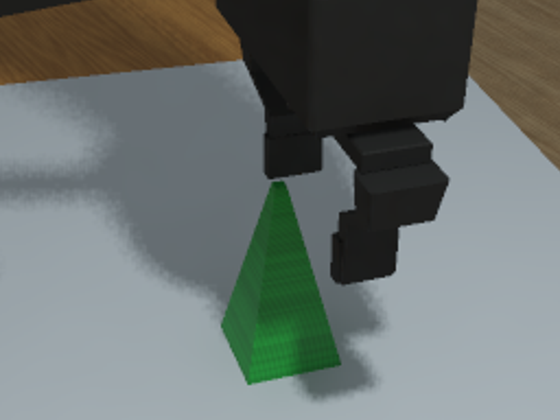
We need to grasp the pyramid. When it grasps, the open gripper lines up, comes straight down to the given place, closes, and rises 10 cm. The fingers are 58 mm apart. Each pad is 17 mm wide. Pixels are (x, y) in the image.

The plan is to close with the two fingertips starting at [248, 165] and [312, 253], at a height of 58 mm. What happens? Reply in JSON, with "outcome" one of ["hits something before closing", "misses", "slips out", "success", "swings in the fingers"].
{"outcome": "success"}
